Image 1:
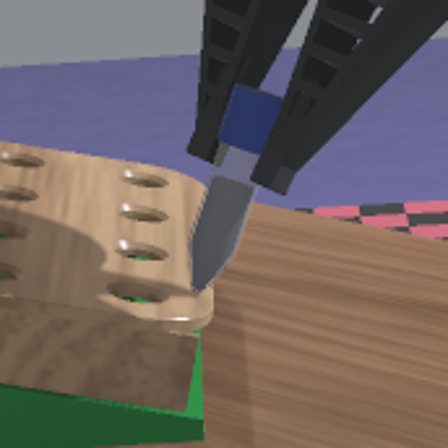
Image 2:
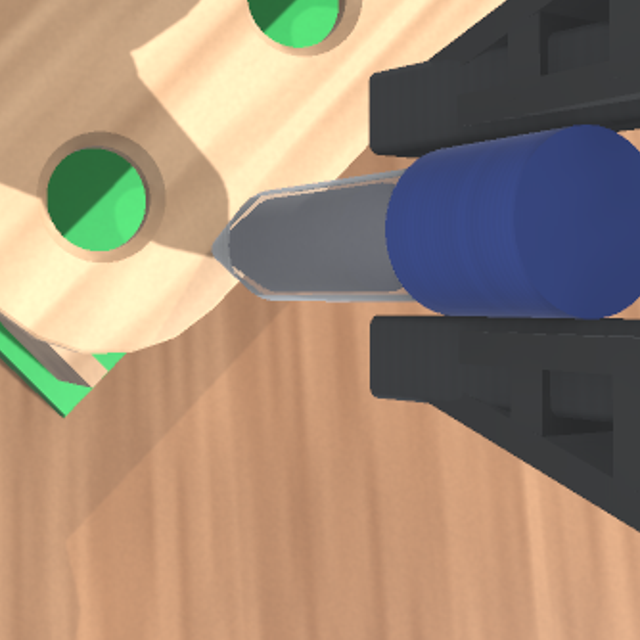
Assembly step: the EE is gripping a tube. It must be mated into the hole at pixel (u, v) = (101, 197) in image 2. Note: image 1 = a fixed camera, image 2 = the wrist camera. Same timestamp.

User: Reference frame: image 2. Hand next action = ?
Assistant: Swing the tube's rear end 5° up in the image and 10° closer to the camera, pivoting on its leading end. Shift the tube 10.7 mm up in the image and 12.9 mm closer to the camera. Then guide it straight in.
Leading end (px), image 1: [196, 291]
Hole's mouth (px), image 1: [137, 292]
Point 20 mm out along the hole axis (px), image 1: [149, 220]
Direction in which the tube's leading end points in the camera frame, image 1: [-0.30, 0.94, 0.17]
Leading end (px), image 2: [223, 249]
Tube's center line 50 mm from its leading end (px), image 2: [541, 225]
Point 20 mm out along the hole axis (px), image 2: [147, 176]
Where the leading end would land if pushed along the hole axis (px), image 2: [220, 249]
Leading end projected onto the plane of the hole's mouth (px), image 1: [196, 295]
